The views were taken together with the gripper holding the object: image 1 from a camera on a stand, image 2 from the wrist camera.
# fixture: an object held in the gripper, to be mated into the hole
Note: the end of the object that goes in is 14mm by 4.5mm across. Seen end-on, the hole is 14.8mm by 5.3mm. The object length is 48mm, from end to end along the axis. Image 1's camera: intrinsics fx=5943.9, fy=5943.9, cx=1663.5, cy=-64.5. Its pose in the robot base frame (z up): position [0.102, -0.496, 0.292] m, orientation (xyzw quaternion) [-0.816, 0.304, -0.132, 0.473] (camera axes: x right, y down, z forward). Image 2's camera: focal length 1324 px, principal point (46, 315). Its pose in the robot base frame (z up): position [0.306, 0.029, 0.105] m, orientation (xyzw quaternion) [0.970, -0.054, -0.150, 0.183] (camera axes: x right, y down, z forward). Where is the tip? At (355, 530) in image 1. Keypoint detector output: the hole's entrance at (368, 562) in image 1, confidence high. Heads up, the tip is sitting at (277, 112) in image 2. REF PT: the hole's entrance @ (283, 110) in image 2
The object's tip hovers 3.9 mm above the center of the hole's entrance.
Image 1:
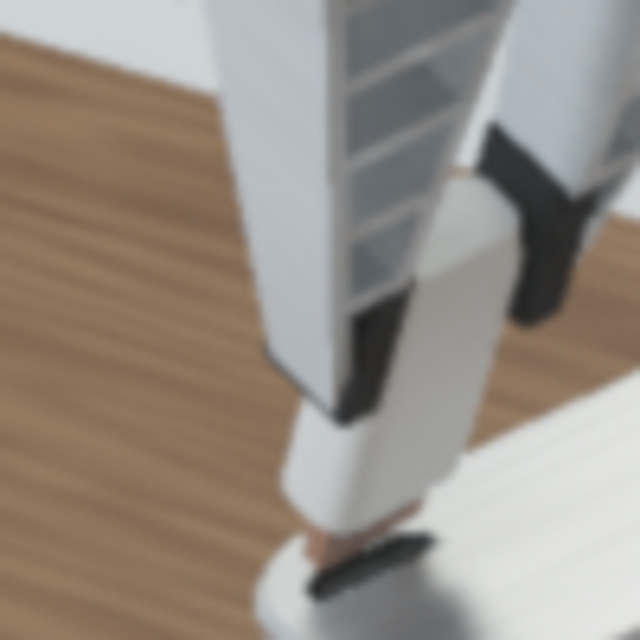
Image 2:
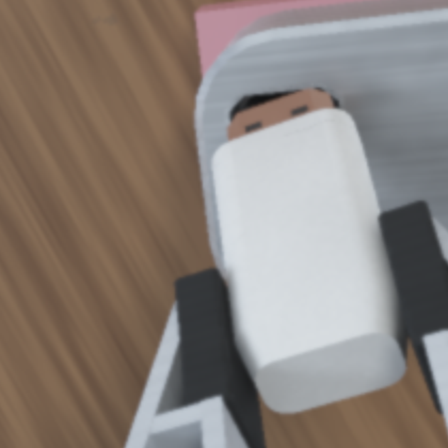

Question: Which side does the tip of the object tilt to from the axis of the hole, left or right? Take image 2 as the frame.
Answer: left
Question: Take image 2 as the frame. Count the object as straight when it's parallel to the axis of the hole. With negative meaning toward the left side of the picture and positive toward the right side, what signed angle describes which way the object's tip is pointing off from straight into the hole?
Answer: -14.1°
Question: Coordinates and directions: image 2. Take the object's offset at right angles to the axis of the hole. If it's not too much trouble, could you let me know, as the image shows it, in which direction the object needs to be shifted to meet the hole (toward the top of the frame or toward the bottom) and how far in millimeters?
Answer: Toward the bottom of the frame, 1 mm
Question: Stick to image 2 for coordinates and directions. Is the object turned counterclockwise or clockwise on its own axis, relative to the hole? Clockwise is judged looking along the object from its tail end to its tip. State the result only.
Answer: counterclockwise
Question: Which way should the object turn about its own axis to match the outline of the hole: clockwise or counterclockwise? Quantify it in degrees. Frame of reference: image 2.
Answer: clockwise, 12.0°
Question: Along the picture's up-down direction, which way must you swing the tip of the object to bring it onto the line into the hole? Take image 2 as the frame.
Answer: Downward
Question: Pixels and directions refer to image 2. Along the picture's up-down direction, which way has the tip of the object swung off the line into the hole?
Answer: Upward
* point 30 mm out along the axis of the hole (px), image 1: (313, 325)
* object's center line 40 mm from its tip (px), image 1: (427, 277)
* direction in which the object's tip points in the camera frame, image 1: [-0.32, 0.69, 0.65]
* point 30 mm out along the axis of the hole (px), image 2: (254, 171)
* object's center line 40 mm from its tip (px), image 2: (319, 323)
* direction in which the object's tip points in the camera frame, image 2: [0.01, -0.69, 0.72]
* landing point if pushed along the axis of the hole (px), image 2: (281, 105)
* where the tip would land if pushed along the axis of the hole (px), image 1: (362, 560)
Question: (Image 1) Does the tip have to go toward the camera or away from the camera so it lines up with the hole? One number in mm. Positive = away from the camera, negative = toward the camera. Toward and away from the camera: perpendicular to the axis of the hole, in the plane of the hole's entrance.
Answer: -1
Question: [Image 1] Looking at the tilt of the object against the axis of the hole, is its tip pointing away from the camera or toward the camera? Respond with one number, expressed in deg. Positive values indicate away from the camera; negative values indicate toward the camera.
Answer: 18.8
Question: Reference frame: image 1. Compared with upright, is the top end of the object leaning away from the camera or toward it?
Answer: toward
